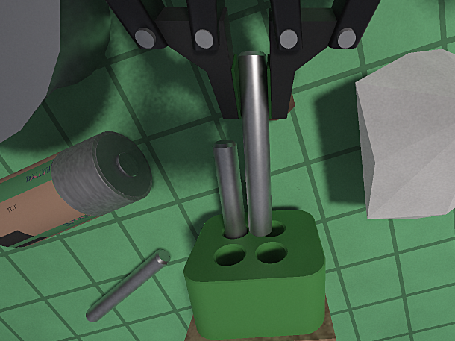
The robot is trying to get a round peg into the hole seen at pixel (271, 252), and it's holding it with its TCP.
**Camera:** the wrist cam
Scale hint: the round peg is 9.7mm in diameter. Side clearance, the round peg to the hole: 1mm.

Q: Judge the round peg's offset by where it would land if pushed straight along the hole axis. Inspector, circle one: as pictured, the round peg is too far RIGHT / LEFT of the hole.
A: Left
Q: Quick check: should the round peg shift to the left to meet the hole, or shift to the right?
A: It should shift to the right.
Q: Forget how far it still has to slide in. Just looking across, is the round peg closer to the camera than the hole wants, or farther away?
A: farther away
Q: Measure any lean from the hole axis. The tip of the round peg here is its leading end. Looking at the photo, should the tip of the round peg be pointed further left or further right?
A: It should be pointed further right.
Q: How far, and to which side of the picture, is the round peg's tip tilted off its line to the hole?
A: 2° to the left
